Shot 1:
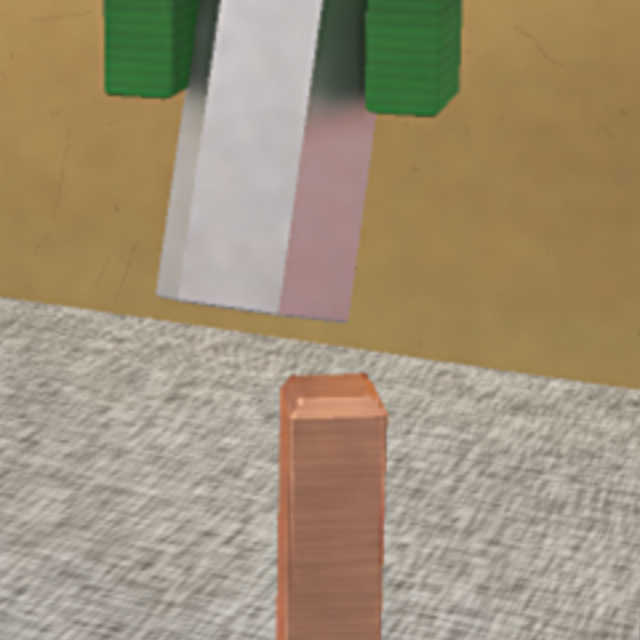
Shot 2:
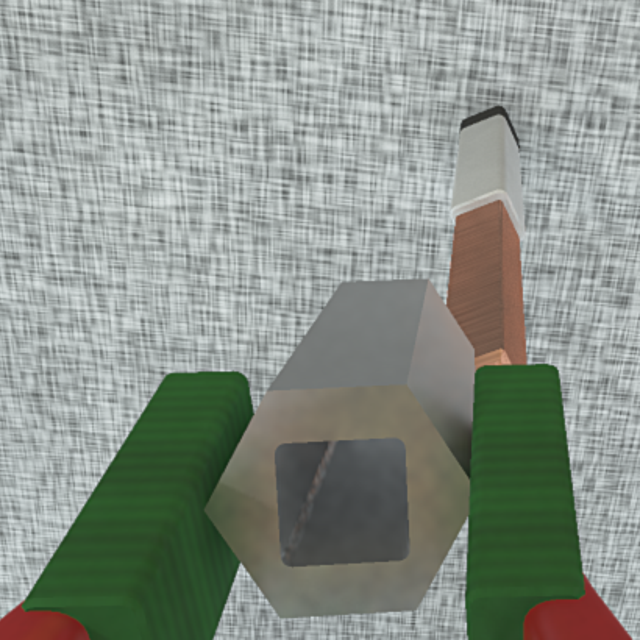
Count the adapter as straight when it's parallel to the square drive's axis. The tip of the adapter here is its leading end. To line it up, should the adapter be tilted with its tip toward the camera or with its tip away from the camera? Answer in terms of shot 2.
Tilt it 18° with its tip toward the camera.

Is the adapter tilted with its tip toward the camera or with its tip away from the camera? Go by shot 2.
It's tilted 18° with its tip away from the camera.

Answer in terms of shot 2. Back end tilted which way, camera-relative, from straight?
Toward the camera.

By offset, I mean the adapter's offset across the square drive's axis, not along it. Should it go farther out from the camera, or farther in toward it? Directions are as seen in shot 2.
Farther out from the camera, 10.5 mm.

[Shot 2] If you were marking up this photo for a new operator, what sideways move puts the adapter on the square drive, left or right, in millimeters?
Right, 16.7 mm

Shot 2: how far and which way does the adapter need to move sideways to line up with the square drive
16.7 mm right

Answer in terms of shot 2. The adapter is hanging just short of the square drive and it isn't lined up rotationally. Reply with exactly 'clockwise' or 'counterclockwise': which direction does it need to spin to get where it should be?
counterclockwise

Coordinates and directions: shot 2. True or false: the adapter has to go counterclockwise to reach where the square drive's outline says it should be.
True.

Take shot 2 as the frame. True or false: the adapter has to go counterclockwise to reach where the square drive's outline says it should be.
True.
